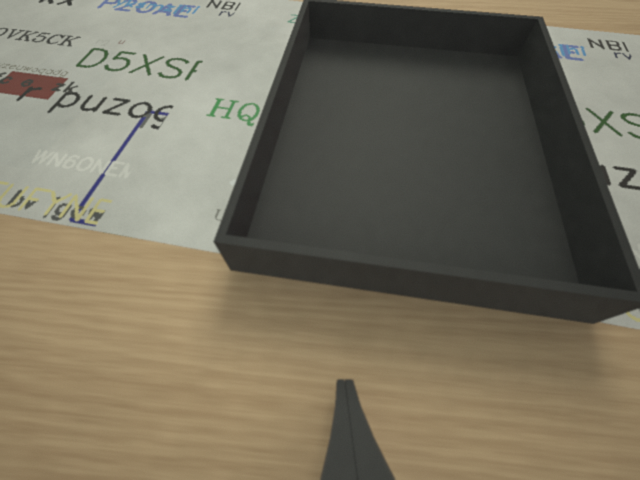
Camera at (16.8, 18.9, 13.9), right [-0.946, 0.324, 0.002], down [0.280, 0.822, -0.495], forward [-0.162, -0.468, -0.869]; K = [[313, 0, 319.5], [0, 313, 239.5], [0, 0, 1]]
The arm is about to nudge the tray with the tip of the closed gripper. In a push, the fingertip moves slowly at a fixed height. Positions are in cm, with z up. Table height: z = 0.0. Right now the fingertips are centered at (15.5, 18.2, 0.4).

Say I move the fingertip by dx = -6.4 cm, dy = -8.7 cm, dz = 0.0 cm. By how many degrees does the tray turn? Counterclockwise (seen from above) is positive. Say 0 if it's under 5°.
0

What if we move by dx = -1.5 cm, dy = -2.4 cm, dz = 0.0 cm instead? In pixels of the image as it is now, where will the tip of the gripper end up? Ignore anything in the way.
(357, 317)

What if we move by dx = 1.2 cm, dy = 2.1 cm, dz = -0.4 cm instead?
(334, 459)

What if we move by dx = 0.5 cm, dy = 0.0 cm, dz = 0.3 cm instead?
(333, 389)

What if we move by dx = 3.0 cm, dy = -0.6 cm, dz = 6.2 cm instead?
(223, 380)

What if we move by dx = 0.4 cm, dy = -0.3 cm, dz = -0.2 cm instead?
(332, 383)
